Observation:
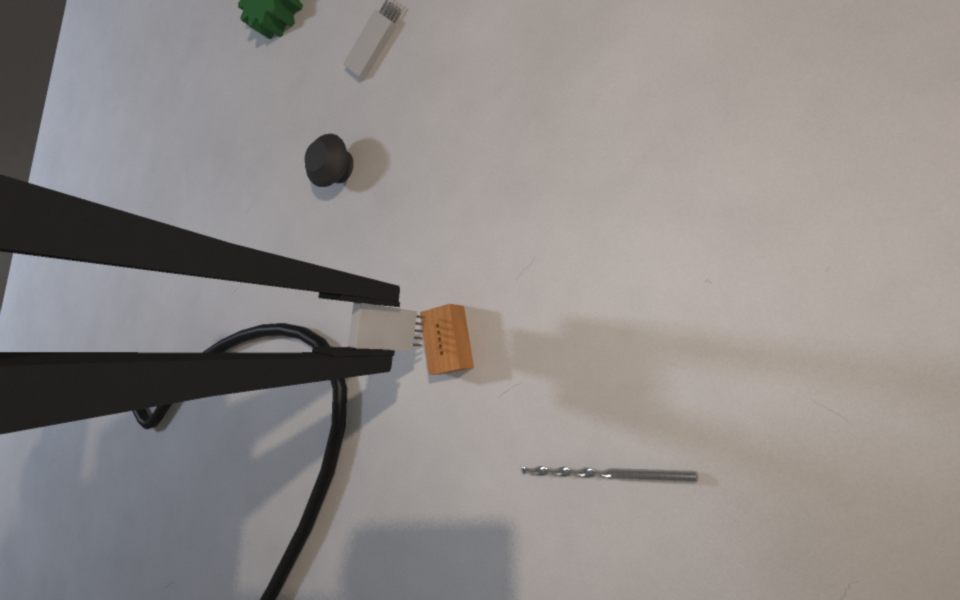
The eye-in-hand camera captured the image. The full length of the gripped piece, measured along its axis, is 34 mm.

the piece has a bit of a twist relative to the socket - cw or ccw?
cw
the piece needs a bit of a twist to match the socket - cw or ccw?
ccw
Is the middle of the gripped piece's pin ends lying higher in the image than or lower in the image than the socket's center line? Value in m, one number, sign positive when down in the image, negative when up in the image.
-0.0027
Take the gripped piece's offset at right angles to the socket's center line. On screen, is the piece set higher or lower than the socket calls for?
higher
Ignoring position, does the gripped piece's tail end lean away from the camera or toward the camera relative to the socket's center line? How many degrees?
1 degree away
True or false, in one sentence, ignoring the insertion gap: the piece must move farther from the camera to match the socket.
False, it must not move farther from the camera.
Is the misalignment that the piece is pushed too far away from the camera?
Yes
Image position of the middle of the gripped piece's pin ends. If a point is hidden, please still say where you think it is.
[422, 331]
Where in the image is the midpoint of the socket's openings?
[439, 339]
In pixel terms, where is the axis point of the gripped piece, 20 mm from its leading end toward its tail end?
[385, 327]
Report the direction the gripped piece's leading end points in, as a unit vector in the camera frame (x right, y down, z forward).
[0.50, 0.11, 0.86]
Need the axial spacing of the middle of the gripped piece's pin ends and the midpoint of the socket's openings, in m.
0.0032
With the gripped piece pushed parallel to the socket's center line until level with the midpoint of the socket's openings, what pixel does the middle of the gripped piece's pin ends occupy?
[427, 331]
